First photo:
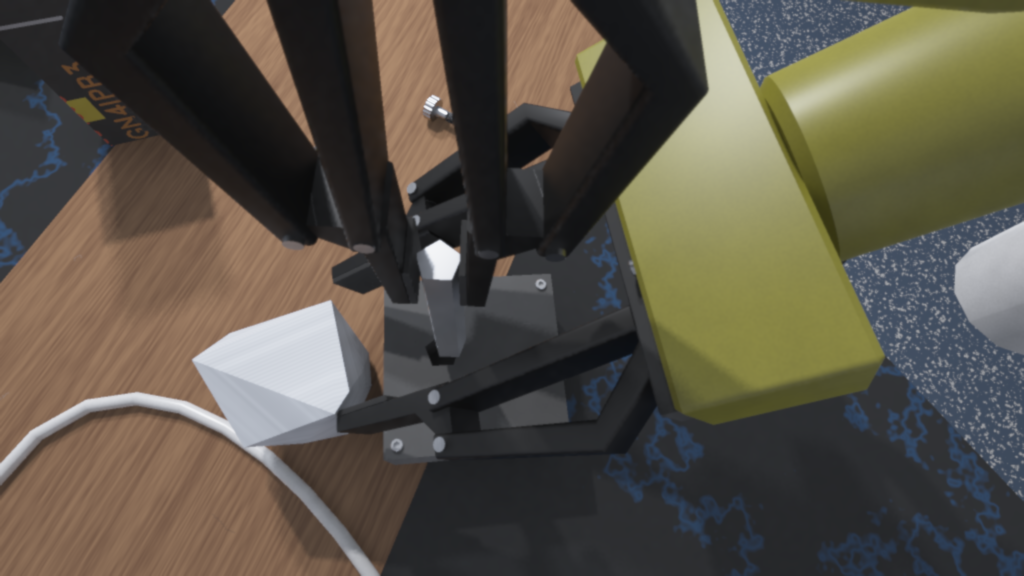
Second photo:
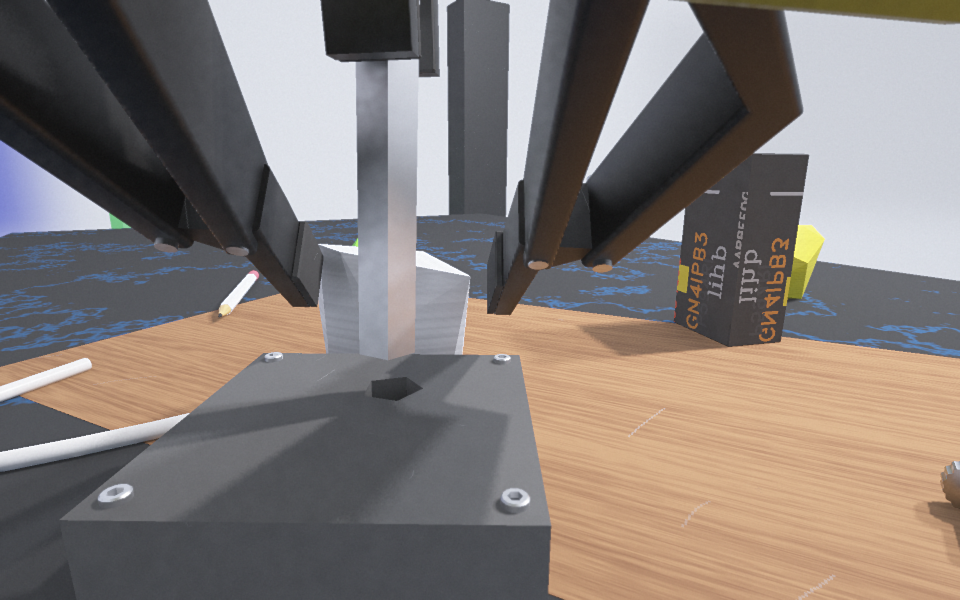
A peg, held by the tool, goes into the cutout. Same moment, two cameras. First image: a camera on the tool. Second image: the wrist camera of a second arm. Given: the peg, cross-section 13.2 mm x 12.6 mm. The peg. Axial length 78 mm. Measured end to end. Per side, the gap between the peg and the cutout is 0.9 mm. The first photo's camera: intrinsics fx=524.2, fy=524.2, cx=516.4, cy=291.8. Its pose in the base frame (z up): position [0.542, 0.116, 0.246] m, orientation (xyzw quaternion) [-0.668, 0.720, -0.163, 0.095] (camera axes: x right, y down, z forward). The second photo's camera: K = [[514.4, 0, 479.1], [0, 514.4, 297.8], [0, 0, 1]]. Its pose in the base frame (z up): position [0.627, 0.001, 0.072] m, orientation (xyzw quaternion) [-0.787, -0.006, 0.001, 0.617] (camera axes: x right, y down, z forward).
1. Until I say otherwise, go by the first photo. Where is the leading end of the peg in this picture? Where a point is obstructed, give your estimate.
(450, 343)
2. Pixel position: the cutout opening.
(442, 351)
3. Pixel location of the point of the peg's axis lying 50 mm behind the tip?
(443, 298)
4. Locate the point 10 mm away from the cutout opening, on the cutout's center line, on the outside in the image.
(441, 345)
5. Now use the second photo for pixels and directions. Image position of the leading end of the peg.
(387, 350)
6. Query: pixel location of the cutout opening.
(392, 388)
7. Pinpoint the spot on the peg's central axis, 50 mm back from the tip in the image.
(387, 139)
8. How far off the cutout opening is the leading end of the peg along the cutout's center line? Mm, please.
11.7 mm
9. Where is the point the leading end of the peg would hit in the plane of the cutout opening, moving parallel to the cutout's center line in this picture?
(388, 394)
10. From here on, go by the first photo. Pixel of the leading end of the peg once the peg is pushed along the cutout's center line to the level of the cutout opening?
(451, 350)
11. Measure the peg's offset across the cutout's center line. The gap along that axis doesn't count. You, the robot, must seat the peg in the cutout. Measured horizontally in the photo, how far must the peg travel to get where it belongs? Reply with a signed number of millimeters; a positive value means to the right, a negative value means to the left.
-3.8 mm
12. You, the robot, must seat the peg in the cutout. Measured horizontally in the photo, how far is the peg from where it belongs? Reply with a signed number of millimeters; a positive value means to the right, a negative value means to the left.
+3.8 mm
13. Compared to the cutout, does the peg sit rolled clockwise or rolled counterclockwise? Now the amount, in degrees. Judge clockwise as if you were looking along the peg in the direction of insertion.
Clockwise, 6°
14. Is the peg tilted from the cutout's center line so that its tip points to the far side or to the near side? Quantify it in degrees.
Near side, 2°
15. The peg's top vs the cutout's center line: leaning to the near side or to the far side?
Far side
